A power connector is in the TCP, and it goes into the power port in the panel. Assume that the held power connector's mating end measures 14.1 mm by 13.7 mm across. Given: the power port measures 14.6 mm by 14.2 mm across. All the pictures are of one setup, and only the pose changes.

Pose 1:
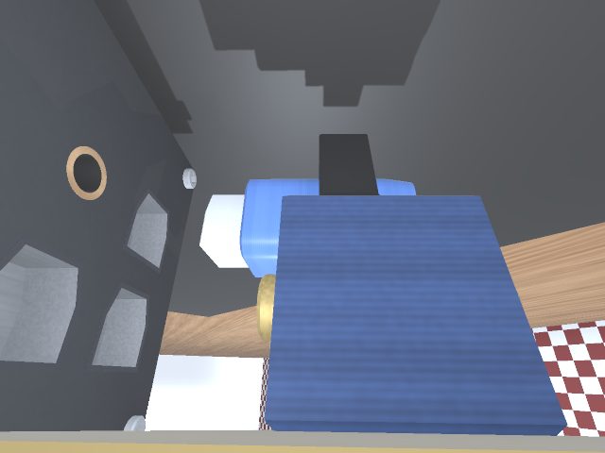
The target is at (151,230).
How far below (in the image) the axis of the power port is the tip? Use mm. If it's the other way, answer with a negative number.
0.1
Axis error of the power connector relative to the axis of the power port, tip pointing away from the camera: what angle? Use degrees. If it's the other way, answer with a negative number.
0
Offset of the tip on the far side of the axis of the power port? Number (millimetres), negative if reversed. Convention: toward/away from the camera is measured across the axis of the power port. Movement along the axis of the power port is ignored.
0.0
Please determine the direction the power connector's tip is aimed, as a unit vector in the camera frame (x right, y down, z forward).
[-1.00, 0.00, 0.02]
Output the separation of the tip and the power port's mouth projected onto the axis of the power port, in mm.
14.9 mm

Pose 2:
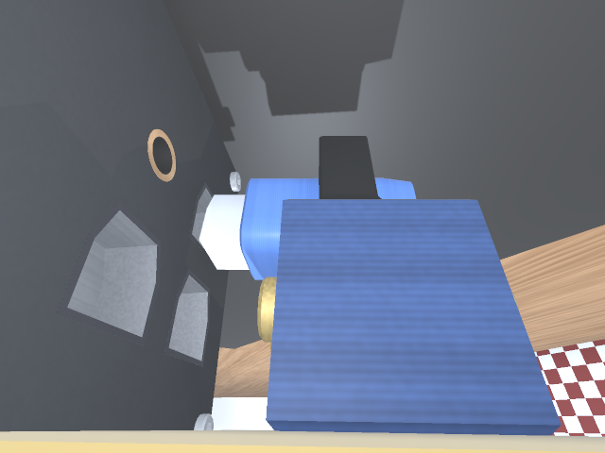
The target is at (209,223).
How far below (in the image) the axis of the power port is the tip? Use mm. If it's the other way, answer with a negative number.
1.7
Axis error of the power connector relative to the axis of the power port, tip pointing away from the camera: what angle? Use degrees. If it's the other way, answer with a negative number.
-2
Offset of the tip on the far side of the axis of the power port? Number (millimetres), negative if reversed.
-1.0
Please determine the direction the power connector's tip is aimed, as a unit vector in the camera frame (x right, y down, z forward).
[-1.00, 0.00, 0.02]
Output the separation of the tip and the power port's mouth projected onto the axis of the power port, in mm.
1.3 mm

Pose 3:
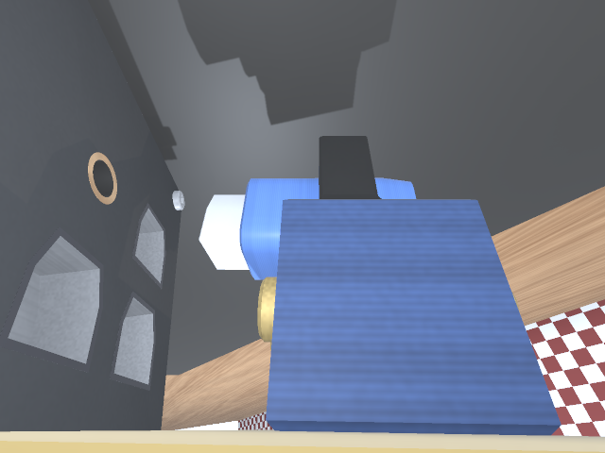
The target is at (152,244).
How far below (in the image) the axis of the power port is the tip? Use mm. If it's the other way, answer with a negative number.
-1.7
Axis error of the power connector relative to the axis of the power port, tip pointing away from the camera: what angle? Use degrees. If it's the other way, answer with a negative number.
8
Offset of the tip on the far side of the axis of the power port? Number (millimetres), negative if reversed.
-2.3
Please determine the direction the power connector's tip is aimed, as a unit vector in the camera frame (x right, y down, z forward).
[-1.00, 0.00, 0.02]
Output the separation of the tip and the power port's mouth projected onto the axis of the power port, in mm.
14.8 mm

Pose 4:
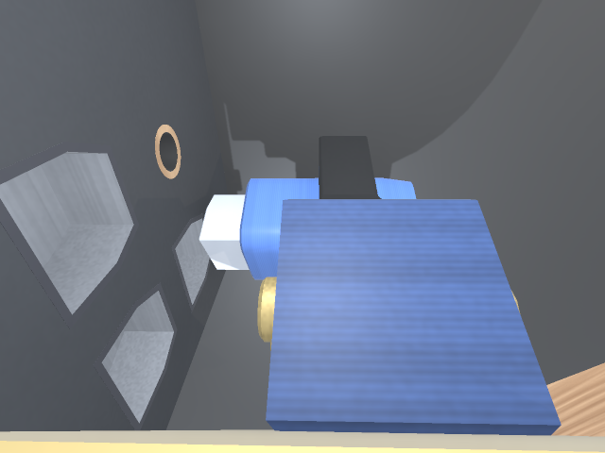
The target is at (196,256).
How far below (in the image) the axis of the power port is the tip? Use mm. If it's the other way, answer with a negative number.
-5.8
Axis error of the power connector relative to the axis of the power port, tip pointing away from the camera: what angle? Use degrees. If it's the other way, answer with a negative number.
0
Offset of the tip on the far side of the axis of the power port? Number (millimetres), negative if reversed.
7.3
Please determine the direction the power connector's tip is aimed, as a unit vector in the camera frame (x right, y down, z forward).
[-1.00, 0.00, 0.02]
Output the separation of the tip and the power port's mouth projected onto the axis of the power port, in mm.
1.2 mm

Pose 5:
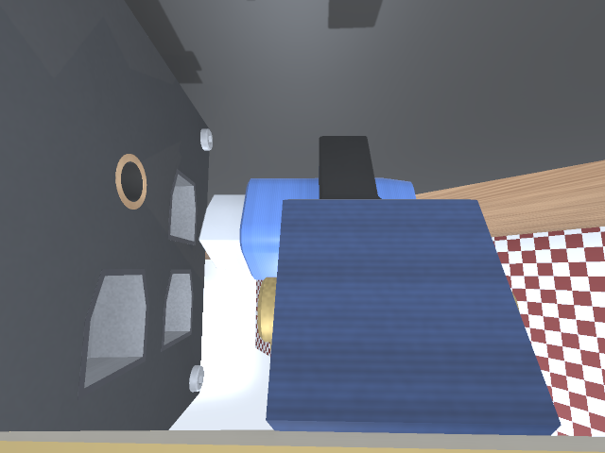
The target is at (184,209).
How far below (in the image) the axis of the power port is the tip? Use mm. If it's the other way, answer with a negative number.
5.2
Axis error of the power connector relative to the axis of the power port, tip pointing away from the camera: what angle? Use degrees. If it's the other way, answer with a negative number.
2
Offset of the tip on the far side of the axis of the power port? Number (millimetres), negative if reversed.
-0.9
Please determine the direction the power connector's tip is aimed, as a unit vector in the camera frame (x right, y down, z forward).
[-1.00, 0.00, 0.02]
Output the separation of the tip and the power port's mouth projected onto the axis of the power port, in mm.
7.1 mm

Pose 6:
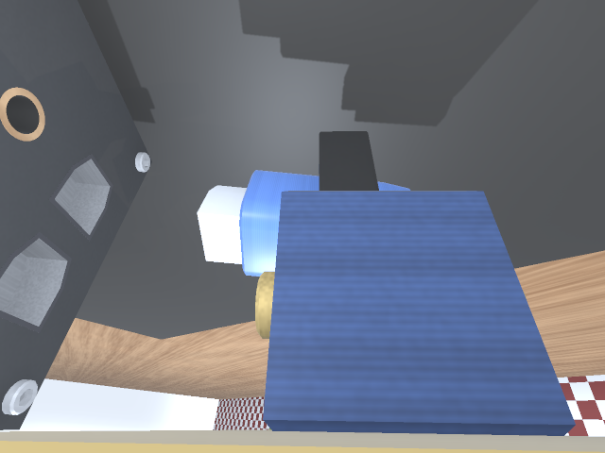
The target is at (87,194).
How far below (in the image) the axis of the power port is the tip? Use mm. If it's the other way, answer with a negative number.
2.5
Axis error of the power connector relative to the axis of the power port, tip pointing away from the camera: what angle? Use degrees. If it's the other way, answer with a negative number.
1
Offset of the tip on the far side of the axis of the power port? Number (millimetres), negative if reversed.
-3.7
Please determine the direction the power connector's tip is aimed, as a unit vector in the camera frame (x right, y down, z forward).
[-1.00, -0.09, -0.02]
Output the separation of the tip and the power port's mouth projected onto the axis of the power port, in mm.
30.8 mm

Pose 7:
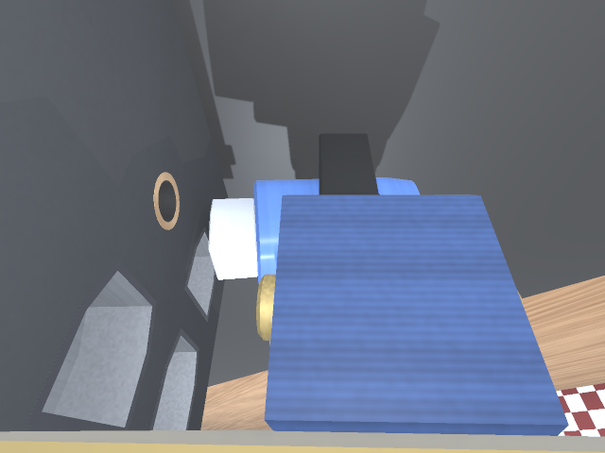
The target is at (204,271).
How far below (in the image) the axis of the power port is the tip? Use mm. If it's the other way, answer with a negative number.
-7.3
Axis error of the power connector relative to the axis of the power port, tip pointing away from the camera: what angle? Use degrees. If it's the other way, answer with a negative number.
-8
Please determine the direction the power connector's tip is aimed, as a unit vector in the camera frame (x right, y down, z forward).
[-0.98, 0.05, -0.17]
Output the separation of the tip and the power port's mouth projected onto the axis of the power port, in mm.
2.1 mm

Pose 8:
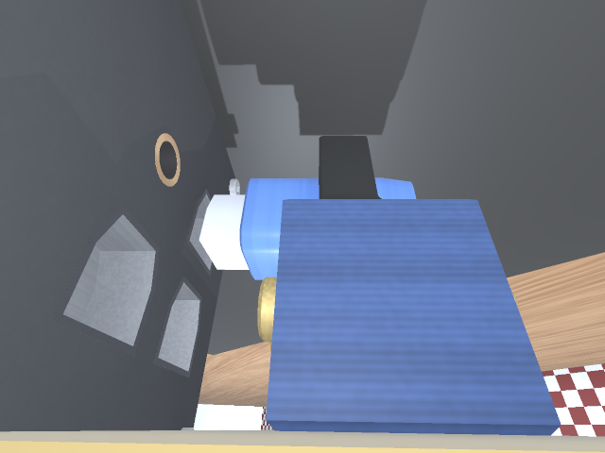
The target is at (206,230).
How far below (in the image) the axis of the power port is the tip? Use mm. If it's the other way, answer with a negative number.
0.0
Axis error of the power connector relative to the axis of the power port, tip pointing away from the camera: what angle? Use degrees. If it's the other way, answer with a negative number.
0
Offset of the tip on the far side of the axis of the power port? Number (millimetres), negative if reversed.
0.0
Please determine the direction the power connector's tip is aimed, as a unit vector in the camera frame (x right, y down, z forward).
[-1.00, 0.00, 0.02]
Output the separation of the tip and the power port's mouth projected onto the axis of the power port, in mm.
1.7 mm
